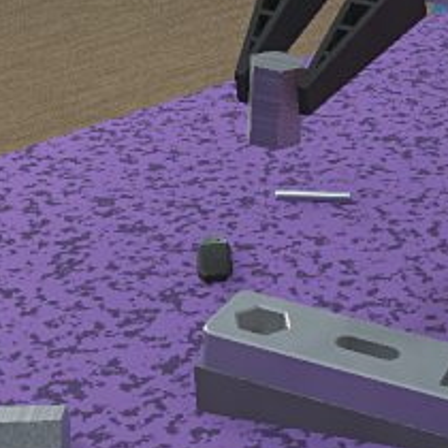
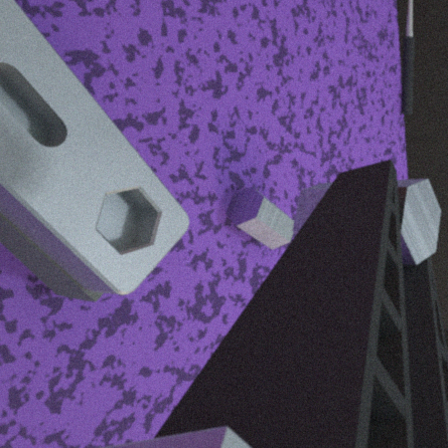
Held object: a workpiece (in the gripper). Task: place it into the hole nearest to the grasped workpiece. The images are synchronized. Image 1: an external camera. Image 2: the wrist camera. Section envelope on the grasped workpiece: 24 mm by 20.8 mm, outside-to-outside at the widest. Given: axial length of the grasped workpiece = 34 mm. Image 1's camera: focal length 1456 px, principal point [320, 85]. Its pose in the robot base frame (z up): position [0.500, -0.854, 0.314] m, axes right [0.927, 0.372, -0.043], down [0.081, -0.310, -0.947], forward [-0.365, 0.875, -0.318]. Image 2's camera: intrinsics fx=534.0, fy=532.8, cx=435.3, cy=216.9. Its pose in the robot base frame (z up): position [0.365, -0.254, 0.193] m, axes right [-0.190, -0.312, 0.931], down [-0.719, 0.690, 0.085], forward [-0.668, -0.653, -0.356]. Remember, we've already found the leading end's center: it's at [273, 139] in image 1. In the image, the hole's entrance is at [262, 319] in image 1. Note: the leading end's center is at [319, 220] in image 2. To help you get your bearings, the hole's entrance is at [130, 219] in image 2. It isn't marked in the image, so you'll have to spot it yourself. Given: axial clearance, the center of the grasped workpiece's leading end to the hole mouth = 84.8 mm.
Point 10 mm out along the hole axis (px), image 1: [263, 299]
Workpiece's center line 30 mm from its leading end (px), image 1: [277, 70]
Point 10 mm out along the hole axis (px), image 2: [149, 219]
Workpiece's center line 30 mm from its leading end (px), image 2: [408, 220]
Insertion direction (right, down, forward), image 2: [-0.90, 0.00, 0.43]
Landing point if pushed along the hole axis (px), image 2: [130, 220]
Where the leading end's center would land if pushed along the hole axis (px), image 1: [262, 319]
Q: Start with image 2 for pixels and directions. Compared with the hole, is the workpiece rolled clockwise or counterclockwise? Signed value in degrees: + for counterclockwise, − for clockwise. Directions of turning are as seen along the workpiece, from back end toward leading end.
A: 0.0
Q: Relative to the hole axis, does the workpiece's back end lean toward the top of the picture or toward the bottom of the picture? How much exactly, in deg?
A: 0.0°
